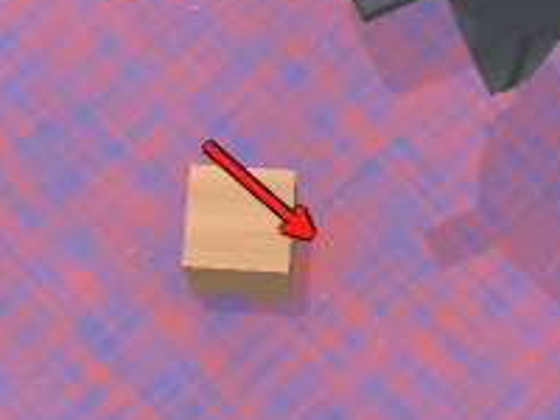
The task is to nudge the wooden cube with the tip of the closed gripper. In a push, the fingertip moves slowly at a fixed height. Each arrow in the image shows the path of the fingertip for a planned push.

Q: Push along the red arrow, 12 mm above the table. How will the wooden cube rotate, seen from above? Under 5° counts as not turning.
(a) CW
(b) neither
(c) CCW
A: a
